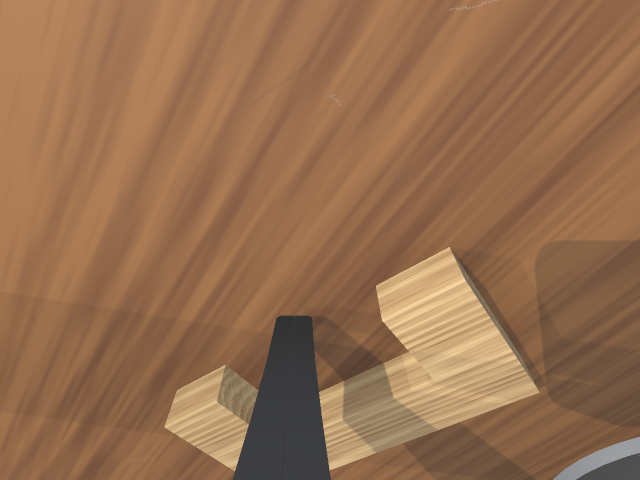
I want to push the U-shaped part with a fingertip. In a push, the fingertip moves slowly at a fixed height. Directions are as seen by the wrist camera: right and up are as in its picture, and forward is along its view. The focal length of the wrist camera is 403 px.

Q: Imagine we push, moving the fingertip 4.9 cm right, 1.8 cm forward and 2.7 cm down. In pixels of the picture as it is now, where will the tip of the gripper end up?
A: [457, 395]

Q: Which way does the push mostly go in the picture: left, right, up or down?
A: right

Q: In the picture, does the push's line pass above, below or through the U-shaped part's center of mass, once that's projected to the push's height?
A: Above it

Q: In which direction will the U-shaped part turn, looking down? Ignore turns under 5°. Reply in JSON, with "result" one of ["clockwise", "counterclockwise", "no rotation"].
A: {"result": "clockwise"}
